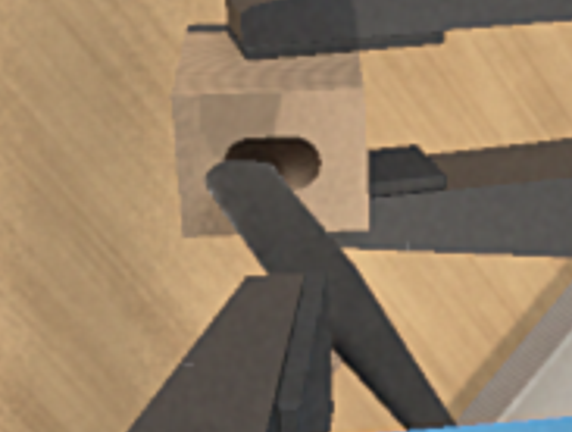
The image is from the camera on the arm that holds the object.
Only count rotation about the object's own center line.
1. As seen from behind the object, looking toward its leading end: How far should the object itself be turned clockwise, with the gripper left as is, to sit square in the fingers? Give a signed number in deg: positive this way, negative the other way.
-6
